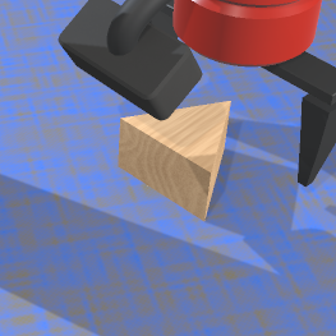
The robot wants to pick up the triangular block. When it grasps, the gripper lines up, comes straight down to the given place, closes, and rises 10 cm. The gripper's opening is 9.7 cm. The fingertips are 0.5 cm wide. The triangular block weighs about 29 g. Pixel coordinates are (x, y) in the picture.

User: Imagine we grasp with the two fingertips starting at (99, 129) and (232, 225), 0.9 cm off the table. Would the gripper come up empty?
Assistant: No.
